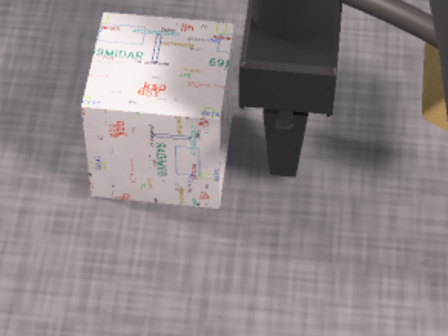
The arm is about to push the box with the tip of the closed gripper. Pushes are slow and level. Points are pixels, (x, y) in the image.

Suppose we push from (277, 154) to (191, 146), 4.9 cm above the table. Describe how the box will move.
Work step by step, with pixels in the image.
In the image, it goes mostly left.
The center of mass is at (161, 111). Projected to the push's height, it's at (161, 105).
The push's line passes below the center of mass.
Pushing left, below the center of mass, turns it clockwise.
Answer: It slides, and turns clockwise by about 10° (seen from above).
